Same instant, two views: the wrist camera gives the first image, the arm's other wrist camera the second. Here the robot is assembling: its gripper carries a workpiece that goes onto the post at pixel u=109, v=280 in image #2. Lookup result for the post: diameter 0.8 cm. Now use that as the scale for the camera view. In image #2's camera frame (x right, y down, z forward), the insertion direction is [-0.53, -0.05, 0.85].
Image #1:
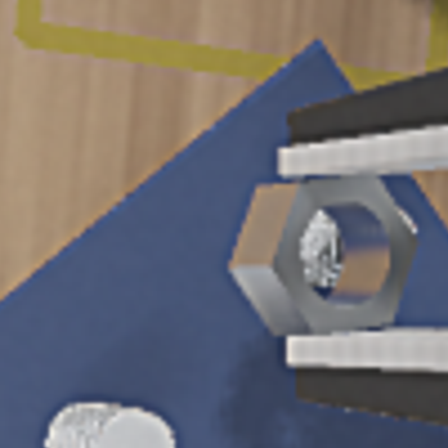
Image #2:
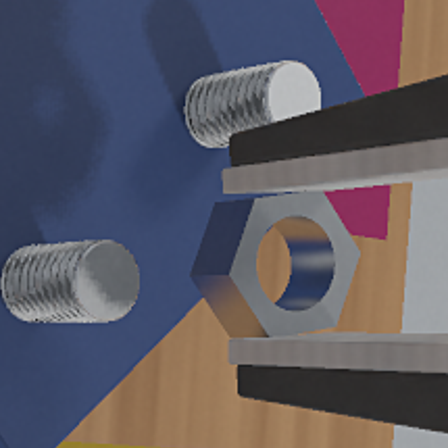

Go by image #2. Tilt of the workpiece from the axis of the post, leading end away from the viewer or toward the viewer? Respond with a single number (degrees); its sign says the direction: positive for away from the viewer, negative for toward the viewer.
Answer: 7
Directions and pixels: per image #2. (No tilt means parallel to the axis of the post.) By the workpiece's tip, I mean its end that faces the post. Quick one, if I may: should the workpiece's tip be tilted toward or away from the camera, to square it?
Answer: Toward
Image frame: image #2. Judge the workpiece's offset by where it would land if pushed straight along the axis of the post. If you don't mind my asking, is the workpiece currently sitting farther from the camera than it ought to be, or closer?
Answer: farther
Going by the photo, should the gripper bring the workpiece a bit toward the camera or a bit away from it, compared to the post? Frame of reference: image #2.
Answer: A bit toward the camera, 11.5 mm.
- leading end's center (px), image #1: [300, 256]
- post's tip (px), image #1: [379, 243]
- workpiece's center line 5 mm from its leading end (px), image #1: [333, 254]
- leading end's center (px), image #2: [253, 265]
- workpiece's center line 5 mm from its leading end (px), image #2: [284, 264]
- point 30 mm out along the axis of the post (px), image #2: [335, 271]
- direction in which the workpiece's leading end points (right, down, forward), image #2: [-0.42, -0.06, 0.91]
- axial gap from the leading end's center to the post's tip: 7.4 mm
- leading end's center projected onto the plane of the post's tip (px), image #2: [202, 267]
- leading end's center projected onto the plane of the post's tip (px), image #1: [264, 257]
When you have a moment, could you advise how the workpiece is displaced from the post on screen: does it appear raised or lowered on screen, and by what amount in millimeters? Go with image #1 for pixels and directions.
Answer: Lowered, 0.8 mm
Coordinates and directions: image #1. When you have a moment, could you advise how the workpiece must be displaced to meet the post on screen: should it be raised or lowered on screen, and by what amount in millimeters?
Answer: Raised, 0.8 mm
